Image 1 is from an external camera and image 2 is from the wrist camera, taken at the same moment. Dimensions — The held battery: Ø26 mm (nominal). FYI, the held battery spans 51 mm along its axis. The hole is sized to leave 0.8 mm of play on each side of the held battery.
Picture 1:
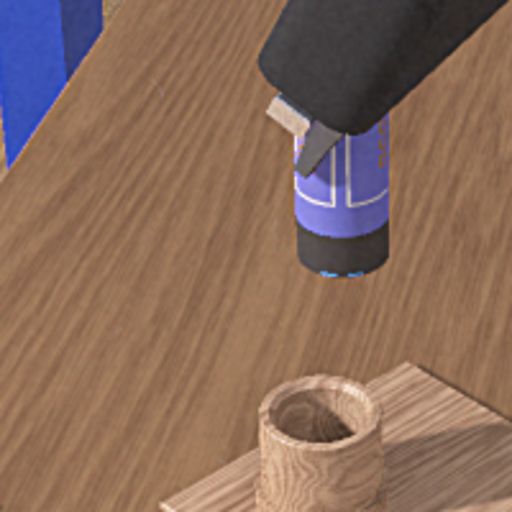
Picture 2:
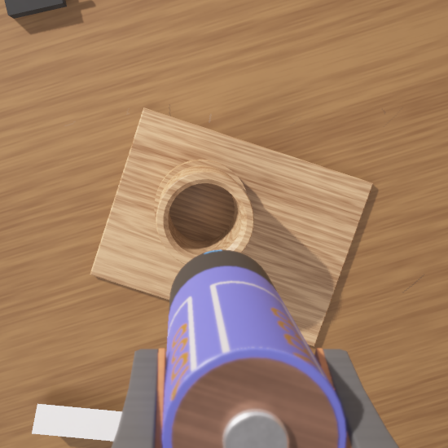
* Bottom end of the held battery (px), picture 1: x=343, y=253
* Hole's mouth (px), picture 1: x=320, y=410
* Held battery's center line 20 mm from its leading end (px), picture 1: x=342, y=192
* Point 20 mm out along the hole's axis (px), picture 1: x=319, y=355
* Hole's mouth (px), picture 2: x=205, y=220
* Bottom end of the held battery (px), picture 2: x=221, y=300
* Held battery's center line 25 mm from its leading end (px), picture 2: x=233, y=350
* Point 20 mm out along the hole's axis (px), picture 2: x=208, y=233
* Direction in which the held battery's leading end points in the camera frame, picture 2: [0.00, -0.07, 1.00]
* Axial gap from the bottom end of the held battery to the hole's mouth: 56.5 mm
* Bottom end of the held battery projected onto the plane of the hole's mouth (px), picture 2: x=207, y=241
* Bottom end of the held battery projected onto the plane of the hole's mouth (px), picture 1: x=345, y=416

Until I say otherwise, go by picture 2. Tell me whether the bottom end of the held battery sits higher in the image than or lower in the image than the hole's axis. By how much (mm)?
7.8 mm lower

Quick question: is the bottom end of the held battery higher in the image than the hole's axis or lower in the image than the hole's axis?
Lower

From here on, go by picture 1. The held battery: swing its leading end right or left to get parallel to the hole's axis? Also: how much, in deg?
0 degrees
